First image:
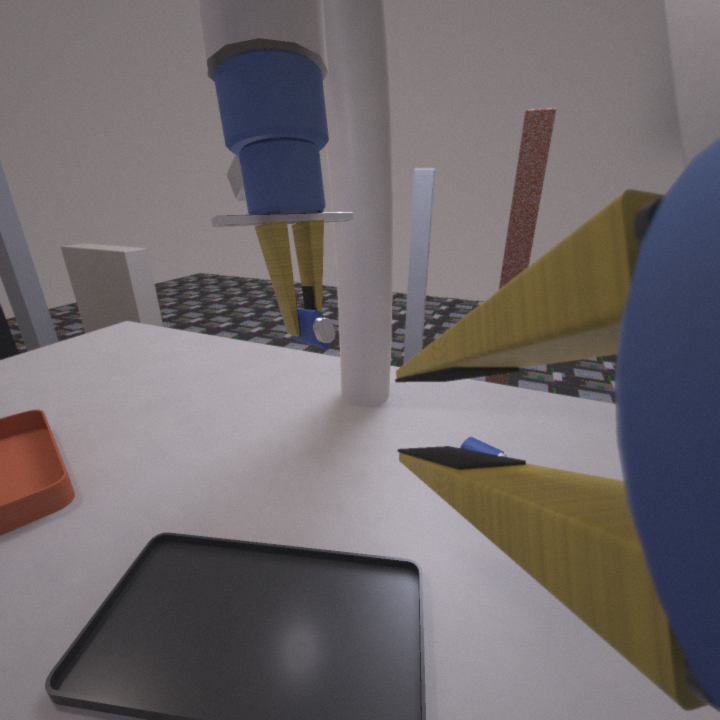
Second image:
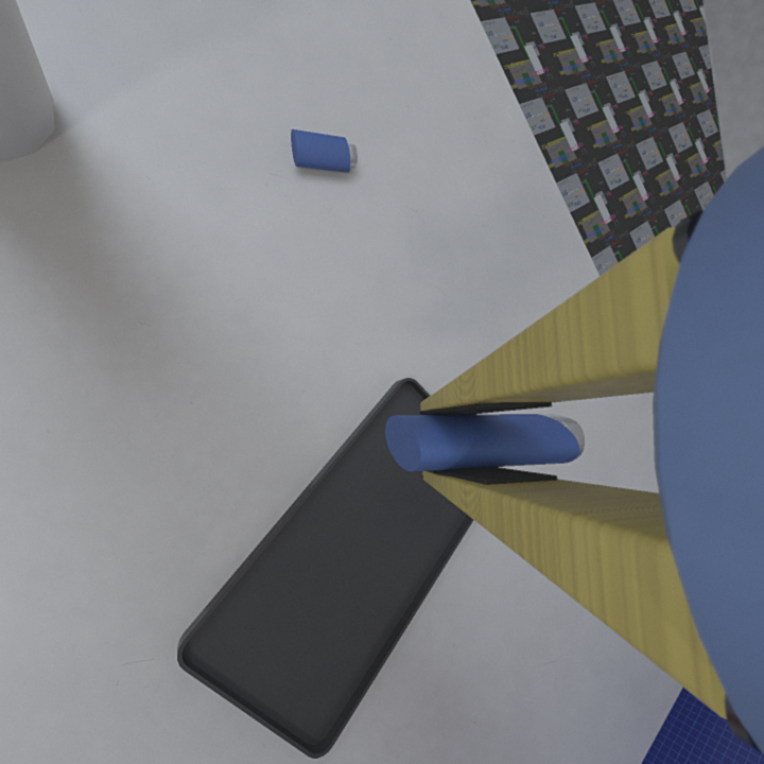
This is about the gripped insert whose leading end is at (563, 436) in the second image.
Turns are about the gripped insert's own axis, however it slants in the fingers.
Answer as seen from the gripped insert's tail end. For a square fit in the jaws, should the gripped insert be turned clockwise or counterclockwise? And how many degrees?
counterclockwise, 13.3 degrees
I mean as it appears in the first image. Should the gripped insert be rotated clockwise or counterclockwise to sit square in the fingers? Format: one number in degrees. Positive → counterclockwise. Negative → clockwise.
-13.3
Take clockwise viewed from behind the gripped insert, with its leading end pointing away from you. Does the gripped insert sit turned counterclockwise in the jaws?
no
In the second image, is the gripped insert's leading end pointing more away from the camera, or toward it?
away
